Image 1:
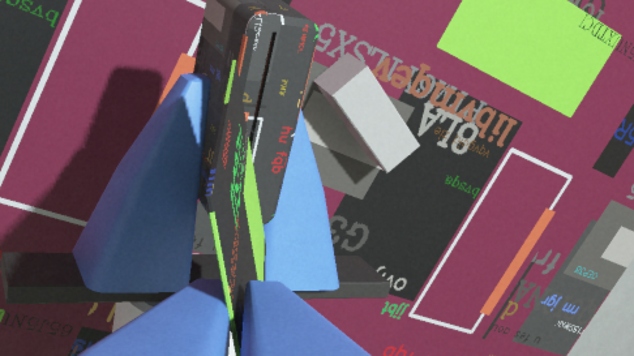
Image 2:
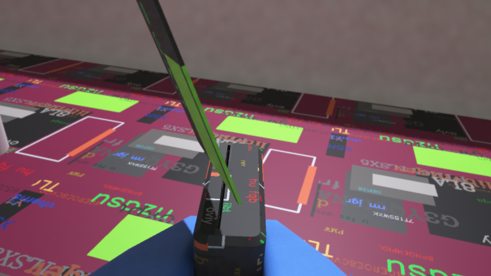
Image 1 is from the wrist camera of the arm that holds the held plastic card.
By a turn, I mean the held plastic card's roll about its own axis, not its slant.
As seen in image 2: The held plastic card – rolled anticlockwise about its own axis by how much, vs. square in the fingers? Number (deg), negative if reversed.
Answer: 10

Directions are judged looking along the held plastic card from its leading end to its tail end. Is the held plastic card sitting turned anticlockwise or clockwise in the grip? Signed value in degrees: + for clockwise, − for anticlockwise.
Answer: 10
